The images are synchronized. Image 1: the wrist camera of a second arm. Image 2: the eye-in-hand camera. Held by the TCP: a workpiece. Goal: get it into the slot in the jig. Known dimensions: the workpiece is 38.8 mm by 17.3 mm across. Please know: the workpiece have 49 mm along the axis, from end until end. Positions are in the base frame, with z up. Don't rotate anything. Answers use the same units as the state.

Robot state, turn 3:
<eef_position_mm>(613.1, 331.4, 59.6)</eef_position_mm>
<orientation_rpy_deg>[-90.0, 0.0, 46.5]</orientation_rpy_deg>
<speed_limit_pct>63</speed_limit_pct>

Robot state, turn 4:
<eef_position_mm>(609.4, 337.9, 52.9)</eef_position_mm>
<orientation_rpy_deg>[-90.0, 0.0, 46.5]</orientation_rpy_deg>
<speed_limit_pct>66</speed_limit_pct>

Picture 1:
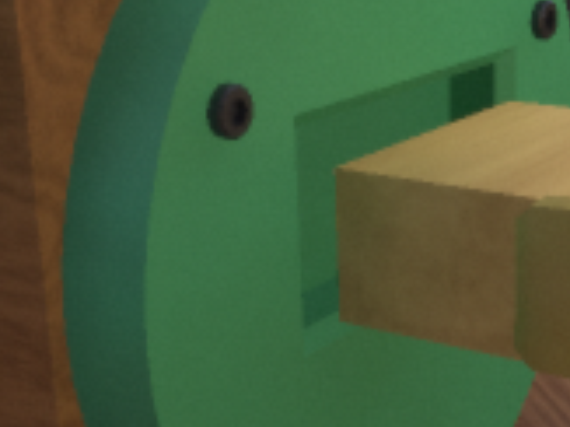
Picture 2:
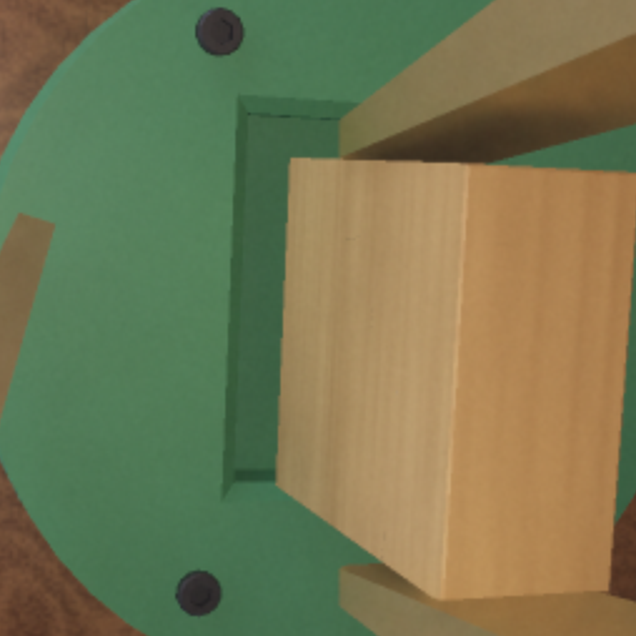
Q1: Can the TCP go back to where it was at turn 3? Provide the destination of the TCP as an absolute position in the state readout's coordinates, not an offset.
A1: (613.1, 331.4, 59.6)

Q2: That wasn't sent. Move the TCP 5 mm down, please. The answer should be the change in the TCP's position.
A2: (0.0, 0.0, -5.0)
